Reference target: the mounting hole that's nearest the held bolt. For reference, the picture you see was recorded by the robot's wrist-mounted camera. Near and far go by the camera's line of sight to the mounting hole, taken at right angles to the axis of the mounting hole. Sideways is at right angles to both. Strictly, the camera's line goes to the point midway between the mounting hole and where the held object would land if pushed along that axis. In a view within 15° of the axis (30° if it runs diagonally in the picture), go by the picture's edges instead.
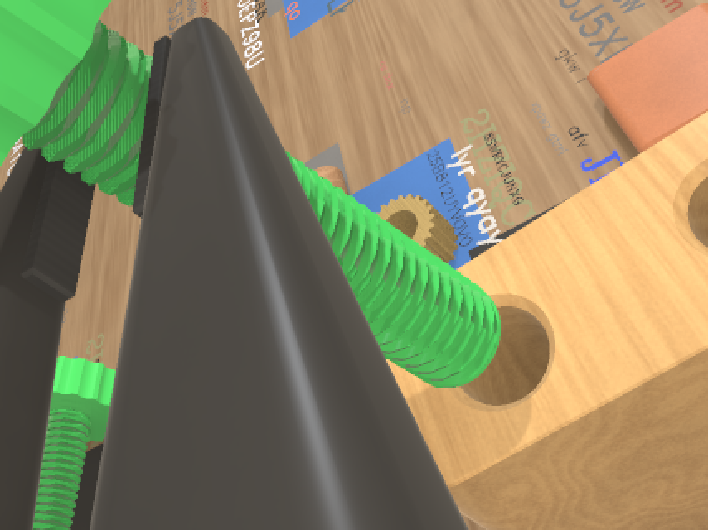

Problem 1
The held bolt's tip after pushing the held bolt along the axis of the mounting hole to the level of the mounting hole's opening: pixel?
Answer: (519, 391)
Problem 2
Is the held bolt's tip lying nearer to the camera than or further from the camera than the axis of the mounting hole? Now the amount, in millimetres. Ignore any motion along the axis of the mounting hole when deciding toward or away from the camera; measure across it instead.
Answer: Nearer, 10 mm
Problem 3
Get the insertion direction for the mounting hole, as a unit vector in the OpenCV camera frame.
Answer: [0.64, 0.58, 0.51]
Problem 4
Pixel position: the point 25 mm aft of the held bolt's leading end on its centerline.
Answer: (368, 279)
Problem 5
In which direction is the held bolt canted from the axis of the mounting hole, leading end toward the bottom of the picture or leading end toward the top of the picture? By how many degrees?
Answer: Up, 5.7°
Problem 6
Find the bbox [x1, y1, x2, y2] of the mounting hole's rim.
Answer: [448, 302, 545, 401]
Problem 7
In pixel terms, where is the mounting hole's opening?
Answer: (495, 350)
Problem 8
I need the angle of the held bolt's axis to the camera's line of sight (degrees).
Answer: 40.8°
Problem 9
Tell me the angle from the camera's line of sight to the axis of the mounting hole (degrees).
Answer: 35.5°
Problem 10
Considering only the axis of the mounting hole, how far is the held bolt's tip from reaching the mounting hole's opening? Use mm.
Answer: 25 mm
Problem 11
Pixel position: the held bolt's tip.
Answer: (455, 336)
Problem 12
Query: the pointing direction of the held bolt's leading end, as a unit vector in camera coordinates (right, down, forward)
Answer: [0.72, 0.52, 0.47]
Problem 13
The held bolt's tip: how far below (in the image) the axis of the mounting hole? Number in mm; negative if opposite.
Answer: +3
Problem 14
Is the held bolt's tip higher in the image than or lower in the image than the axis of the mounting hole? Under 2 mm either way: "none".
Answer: Lower
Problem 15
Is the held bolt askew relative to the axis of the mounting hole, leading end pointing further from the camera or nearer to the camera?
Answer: Nearer
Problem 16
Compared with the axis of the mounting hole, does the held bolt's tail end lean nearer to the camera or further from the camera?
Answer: Further
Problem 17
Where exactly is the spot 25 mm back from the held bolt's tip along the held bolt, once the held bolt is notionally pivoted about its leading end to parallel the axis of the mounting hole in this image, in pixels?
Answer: (381, 271)
